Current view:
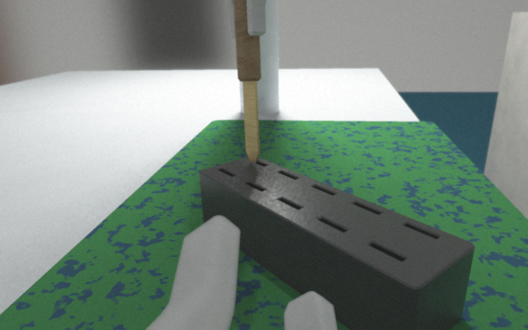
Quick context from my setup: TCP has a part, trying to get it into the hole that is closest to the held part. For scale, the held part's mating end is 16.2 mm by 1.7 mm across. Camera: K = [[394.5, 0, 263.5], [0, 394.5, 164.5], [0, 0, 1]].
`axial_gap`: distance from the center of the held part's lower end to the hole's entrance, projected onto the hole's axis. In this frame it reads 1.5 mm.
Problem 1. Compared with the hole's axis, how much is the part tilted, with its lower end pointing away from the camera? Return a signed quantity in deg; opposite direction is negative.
-9

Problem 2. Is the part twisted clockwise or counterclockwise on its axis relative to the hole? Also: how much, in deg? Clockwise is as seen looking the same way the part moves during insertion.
clockwise, 3°

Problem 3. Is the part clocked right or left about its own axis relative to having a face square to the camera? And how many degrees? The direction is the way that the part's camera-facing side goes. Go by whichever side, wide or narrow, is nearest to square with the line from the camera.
right, 33°

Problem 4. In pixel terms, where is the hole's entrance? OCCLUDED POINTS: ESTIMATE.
(258, 162)

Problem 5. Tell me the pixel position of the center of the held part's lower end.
(253, 162)

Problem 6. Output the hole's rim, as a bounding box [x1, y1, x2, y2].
[249, 158, 268, 166]

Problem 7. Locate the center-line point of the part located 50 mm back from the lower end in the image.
(250, 94)

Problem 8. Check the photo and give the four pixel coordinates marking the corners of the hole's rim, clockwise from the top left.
(249, 160), (253, 158), (268, 165), (264, 166)

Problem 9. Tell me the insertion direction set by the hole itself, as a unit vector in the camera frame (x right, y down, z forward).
[0.03, 0.94, 0.35]

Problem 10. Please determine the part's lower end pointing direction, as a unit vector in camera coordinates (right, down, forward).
[0.04, 0.98, 0.21]

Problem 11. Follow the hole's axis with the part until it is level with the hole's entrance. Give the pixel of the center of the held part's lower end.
(253, 164)

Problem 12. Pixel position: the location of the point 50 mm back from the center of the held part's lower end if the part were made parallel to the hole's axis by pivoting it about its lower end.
(250, 95)

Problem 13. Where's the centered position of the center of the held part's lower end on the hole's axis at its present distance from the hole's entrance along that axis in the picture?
(258, 160)
